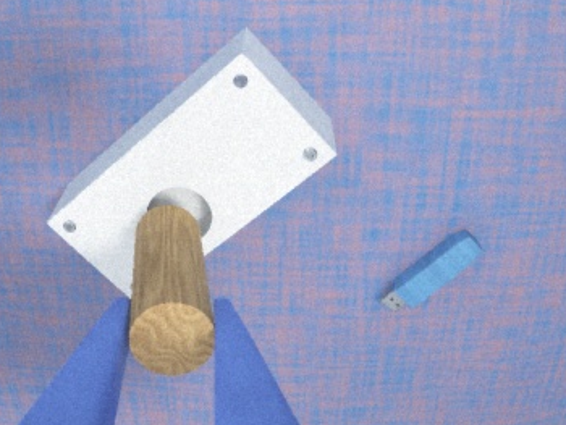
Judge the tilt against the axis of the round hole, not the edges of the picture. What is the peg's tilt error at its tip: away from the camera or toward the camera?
The tip is off by 10° away from the camera.
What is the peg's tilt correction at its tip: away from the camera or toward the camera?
The tip needs 10° toward the camera.
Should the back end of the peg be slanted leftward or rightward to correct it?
It should be slanted leftward.
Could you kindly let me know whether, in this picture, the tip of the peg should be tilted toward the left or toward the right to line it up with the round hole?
The tip should be tilted toward the right.
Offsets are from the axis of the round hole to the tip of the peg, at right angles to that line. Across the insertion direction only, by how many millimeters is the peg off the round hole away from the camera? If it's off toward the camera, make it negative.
+3.3 mm
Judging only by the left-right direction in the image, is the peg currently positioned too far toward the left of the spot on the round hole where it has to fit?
Yes
